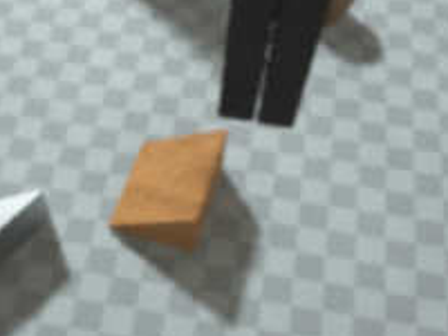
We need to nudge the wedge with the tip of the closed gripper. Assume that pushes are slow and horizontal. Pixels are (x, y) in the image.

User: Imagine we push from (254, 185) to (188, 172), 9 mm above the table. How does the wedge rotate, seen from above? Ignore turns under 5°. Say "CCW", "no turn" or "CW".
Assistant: CCW
